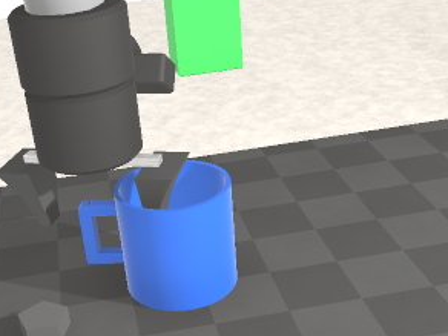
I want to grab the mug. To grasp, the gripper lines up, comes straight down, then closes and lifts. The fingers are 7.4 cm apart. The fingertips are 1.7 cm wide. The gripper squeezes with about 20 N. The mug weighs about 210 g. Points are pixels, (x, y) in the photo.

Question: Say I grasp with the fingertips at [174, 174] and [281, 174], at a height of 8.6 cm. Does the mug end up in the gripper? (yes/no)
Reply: no
